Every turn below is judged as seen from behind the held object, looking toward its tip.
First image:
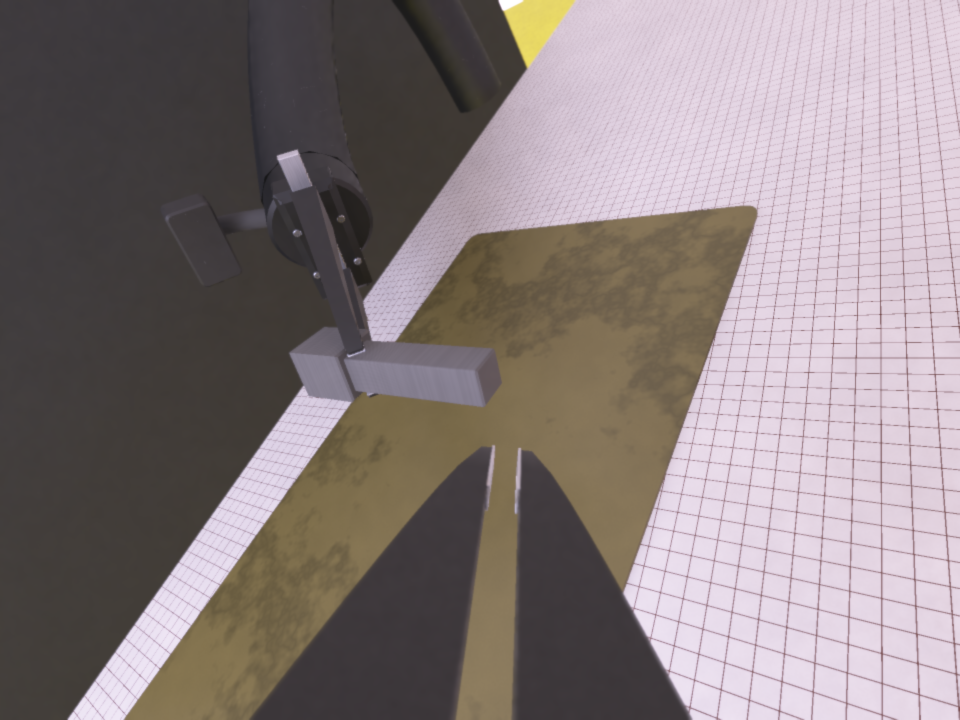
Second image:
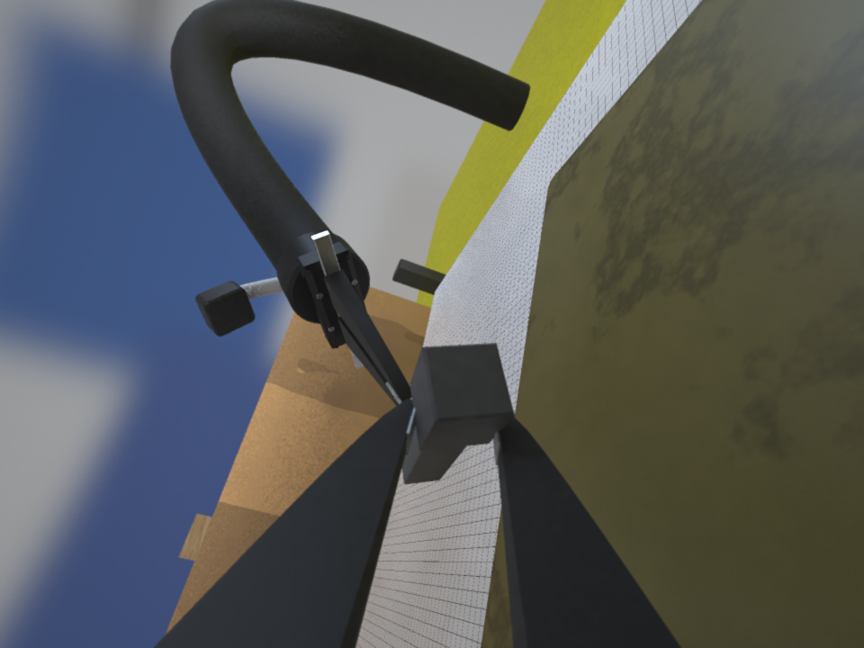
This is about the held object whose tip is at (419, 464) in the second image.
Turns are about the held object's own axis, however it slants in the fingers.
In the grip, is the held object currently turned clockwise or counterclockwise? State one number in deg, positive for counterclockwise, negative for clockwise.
15.0
